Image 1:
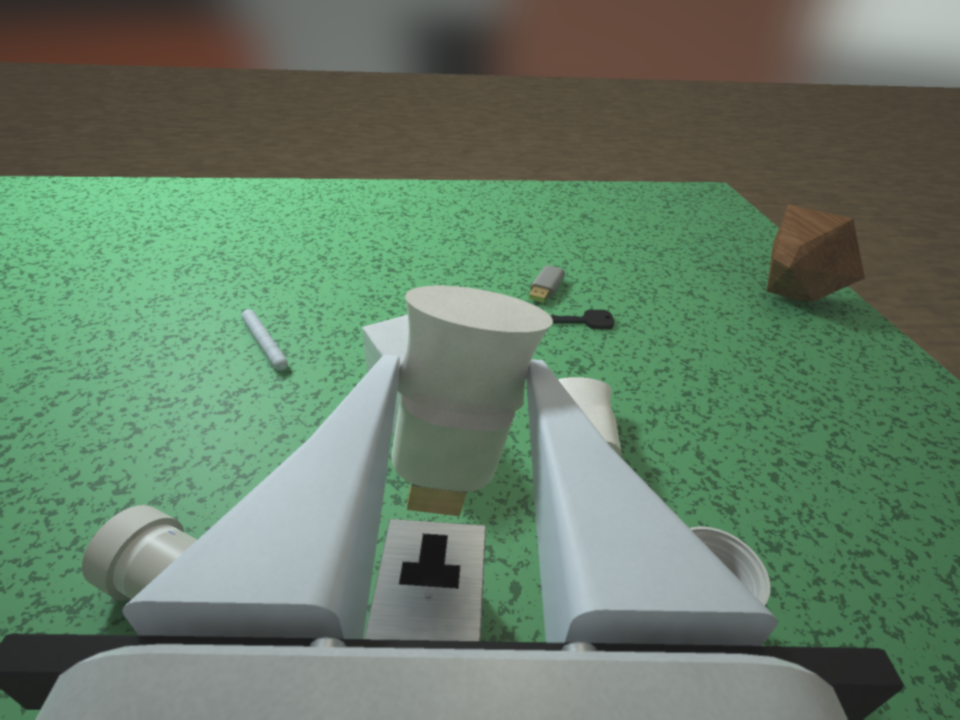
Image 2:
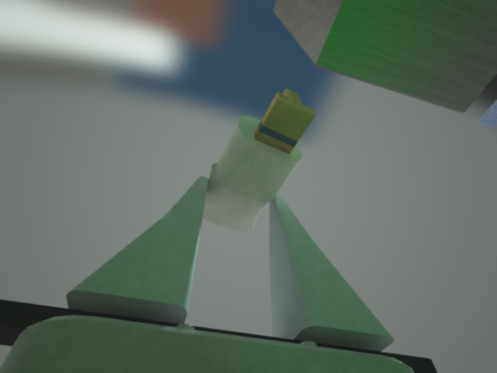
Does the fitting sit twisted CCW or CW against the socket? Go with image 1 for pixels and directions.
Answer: It sits twisted 3° CCW.
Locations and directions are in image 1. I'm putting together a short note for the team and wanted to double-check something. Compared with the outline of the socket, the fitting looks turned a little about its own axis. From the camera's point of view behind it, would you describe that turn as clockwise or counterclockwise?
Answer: Counterclockwise
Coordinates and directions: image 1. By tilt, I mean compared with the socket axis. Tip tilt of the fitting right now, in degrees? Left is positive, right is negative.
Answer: +9°
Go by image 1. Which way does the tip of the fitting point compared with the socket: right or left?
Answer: Left
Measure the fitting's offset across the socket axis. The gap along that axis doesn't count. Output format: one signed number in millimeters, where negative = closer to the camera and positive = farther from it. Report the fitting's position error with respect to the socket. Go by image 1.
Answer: 8.5
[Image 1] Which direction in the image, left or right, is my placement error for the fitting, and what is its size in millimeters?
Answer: Right, 1.2 mm
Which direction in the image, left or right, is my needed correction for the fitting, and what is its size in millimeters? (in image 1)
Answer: Left, 1.2 mm
